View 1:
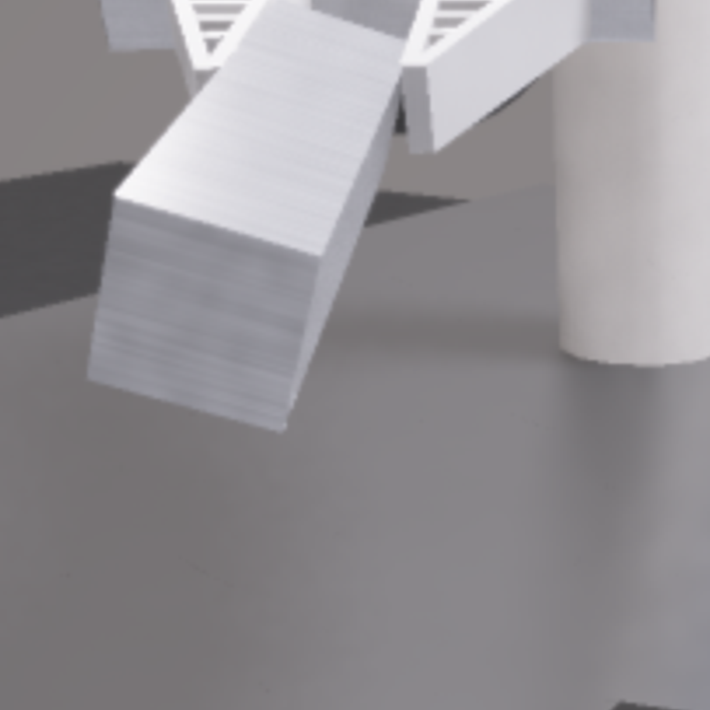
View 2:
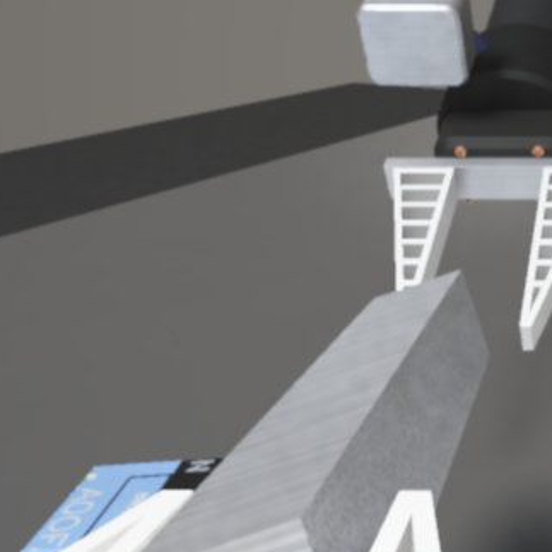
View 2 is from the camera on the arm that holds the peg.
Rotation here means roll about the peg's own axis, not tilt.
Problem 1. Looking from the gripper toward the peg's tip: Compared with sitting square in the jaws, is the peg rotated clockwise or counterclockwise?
Counterclockwise
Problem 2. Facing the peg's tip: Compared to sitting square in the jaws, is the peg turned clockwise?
Yes
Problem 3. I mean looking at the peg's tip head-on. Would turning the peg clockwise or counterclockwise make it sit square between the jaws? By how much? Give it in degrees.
Counterclockwise, 19.2°
